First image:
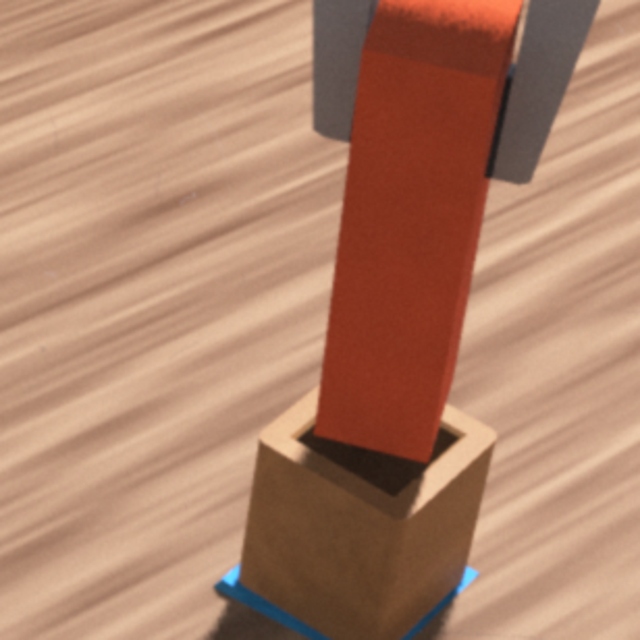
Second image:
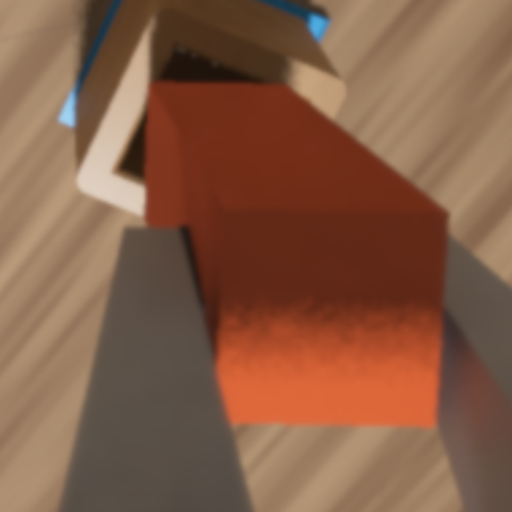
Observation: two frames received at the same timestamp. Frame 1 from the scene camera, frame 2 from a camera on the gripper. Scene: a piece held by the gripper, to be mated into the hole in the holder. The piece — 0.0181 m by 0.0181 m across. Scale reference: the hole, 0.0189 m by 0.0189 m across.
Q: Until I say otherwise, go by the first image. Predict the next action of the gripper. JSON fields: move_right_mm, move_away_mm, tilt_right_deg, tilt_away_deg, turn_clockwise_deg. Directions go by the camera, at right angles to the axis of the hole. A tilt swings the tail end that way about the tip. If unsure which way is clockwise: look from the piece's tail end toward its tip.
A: {"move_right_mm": 0.1, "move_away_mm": 0.0, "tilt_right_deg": 1, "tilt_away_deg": 9, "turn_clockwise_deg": 22}
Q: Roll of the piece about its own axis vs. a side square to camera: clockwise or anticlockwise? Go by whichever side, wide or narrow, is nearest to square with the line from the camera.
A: clockwise
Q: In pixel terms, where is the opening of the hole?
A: [379, 435]
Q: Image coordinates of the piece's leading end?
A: [384, 406]
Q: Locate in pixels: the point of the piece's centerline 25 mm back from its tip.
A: [401, 298]
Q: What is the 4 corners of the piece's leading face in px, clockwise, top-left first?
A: [342, 350], [453, 377], [428, 463], [313, 434]
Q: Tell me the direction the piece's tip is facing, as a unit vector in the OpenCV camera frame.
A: [-0.07, 0.66, 0.75]
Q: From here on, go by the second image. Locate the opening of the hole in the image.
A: [209, 136]
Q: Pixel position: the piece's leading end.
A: [214, 151]
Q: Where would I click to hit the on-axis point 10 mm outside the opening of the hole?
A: [217, 161]
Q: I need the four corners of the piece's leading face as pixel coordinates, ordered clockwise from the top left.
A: [148, 81], [287, 84], [280, 220], [143, 218]
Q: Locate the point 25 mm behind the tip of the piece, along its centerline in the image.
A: [240, 188]
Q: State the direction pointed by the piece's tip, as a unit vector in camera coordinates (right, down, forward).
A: [0.02, -0.19, 0.98]
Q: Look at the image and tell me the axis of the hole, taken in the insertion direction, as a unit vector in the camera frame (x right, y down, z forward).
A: [0.03, -0.35, 0.94]
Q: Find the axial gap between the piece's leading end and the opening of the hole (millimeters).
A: 6.3 mm
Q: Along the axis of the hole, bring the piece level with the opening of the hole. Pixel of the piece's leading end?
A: [210, 136]
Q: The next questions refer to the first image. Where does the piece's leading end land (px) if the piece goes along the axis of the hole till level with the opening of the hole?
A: [378, 435]
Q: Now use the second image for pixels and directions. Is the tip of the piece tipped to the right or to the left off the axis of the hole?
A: left
